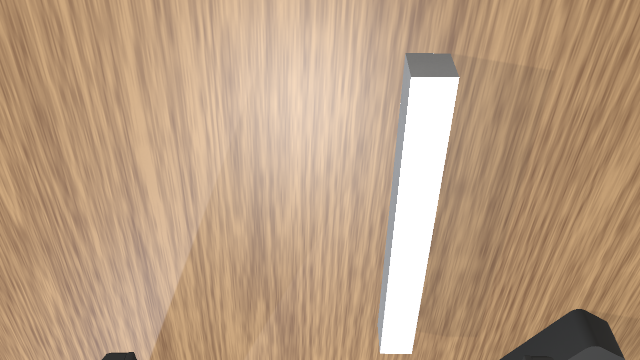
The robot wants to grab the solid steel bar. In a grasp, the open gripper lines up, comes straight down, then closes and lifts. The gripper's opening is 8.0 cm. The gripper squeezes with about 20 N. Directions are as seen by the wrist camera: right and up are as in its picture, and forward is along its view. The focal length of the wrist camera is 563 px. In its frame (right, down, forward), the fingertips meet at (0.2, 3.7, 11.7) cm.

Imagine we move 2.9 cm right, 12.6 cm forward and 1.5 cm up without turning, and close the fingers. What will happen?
It's held firmly, and lifts cleanly.

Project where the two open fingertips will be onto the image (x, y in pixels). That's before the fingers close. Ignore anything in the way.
(297, 230) and (482, 231)

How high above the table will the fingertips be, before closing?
1.2 cm
